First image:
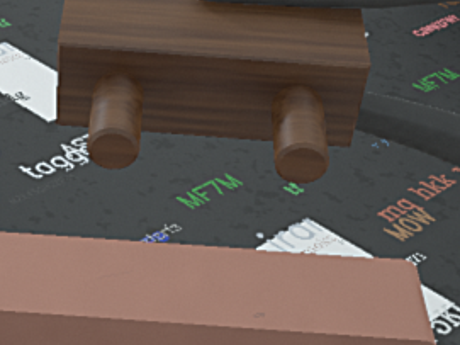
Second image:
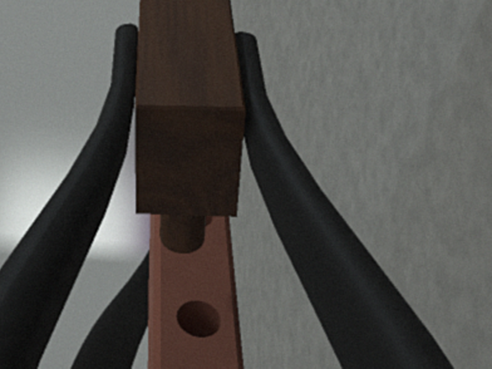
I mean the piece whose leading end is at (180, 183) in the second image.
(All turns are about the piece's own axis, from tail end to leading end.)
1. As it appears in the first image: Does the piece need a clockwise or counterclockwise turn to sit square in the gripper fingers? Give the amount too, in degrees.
0°

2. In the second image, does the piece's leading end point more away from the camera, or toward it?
Away
